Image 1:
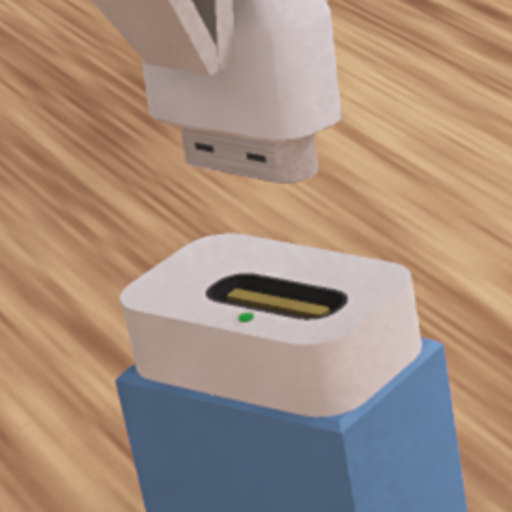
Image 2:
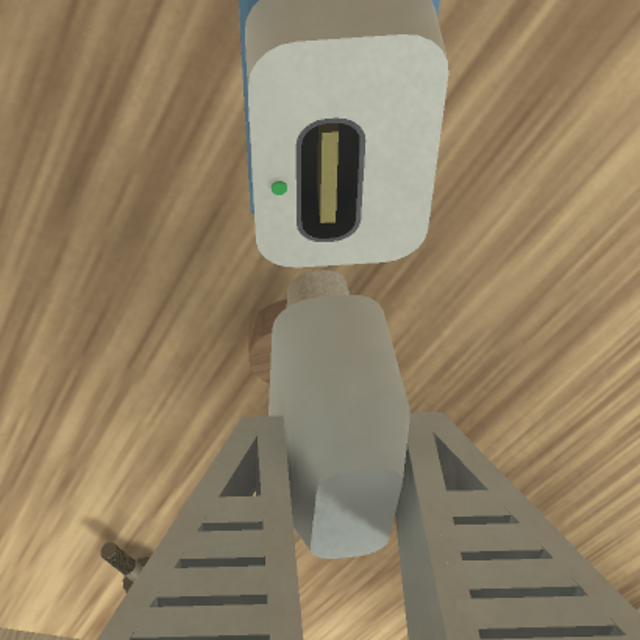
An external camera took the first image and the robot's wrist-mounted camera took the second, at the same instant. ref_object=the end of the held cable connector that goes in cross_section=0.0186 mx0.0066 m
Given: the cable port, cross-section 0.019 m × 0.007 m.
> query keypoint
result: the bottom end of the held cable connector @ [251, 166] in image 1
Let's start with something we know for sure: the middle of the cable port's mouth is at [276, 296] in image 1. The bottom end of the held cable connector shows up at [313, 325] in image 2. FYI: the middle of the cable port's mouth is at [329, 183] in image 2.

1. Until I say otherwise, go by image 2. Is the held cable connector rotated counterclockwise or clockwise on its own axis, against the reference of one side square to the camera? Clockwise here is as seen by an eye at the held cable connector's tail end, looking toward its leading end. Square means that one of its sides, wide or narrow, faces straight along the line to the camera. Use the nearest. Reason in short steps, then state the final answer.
Across its leading end, its midline runs from [285, 327] to [341, 322]
Square to the camera, that would run from [285, 331] to [341, 318]
So it's rolled about 11° clockwise
=> clockwise

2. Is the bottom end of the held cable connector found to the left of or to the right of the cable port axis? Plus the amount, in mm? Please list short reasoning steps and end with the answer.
Leading end at [313, 325], cable port at [329, 183]
Gap along the axis ≈ 20.2 mm
Pushed straight in, it lands at [301, 203]
Its miss has a component of 30.3 px left
Scale that way ≈ 8.0 px/mm
Offset = 30.3 / 8.0 = 3.8 mm
=> left, 3.8 mm

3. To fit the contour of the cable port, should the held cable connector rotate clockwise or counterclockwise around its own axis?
counterclockwise

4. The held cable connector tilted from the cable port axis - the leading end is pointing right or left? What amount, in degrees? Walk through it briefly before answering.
Leading end at [313, 325]
20 mm back along its center line: [344, 469]
If it were straight, that would be at [327, 471]
The difference has a component of 16.9 px right
At about 9.63 px/mm, that's 16.9 / 9.63 = 1.8 mm
Its tail end leans asin(1.8 / 20) = 5° that way, so its leading end points left
=> left, 5 degrees

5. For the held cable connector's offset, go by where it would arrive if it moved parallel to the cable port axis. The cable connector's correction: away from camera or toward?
Toward the camera.

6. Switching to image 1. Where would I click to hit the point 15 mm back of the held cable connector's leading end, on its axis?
[236, 47]

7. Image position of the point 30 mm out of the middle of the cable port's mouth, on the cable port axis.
[235, 78]

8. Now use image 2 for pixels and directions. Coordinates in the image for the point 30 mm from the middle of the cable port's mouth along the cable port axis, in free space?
[353, 374]

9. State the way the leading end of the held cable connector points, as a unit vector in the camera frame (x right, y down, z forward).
[-0.11, -0.80, 0.60]

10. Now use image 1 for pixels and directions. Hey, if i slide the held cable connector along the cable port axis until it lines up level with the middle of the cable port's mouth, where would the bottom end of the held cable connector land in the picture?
[278, 312]
